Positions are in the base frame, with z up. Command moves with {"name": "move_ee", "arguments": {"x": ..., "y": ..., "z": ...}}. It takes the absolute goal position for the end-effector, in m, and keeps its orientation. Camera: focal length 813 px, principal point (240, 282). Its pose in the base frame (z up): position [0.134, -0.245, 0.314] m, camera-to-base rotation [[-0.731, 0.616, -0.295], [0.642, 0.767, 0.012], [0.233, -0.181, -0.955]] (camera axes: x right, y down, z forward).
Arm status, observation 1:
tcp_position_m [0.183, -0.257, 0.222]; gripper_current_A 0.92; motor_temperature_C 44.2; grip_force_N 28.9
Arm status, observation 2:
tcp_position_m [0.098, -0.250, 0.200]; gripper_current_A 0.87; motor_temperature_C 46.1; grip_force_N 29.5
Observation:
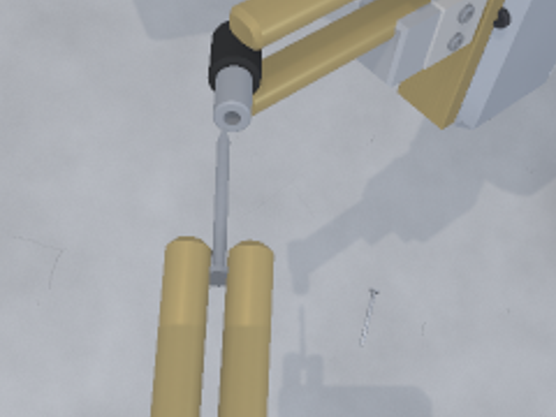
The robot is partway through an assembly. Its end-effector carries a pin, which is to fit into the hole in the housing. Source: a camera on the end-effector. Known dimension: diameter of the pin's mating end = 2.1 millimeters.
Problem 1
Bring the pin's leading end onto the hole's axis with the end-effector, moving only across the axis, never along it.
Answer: {"name": "move_ee", "arguments": {"x": 0.098, "y": -0.247, "z": 0.195}}

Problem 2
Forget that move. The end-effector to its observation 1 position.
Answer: {"name": "move_ee", "arguments": {"x": 0.183, "y": -0.257, "z": 0.222}}

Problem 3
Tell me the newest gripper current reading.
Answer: 0.87 A
